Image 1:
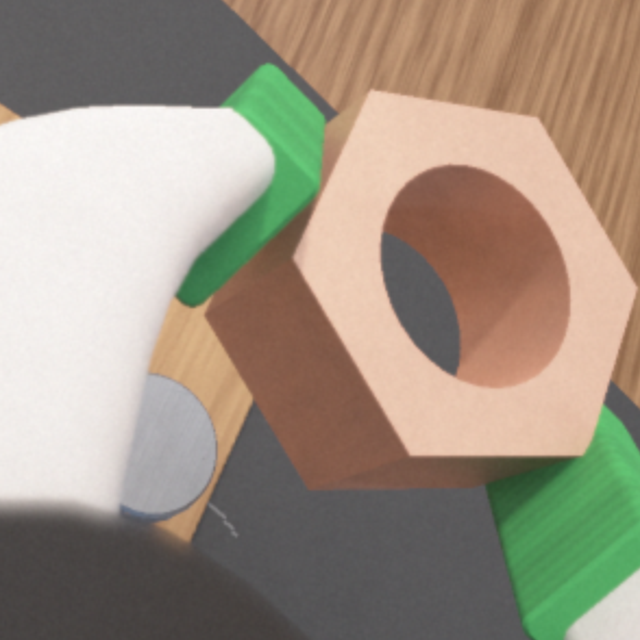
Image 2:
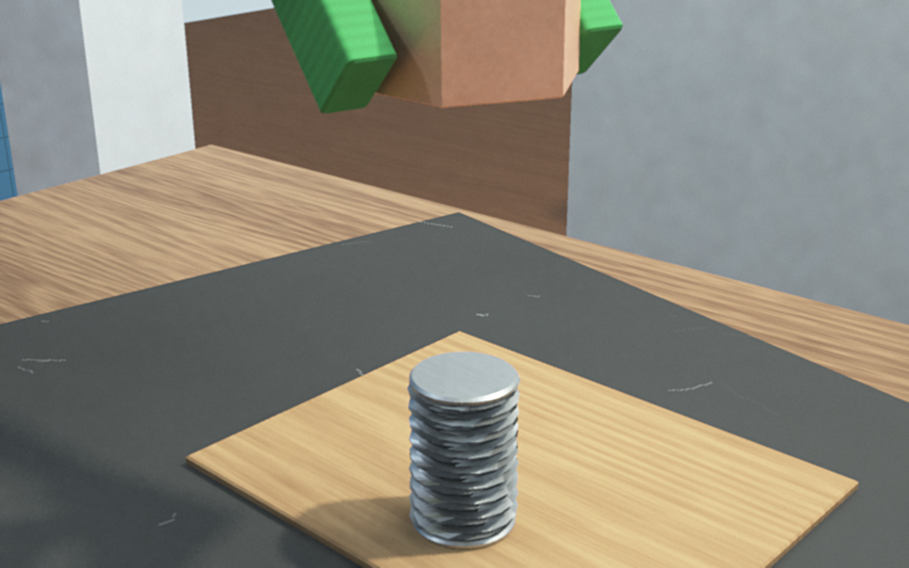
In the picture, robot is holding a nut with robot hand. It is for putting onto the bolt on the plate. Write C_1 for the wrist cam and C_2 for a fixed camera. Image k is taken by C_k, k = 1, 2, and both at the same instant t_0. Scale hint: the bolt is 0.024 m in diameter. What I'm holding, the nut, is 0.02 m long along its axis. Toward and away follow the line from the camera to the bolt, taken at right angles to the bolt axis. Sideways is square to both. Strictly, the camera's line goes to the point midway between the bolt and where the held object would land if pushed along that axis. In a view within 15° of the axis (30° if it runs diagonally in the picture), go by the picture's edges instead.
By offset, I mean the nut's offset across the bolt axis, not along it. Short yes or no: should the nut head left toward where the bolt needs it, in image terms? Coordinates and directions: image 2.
Yes
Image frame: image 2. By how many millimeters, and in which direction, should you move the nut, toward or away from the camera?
1.8 mm away from the camera
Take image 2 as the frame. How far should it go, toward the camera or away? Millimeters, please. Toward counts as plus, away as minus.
-1.8 mm
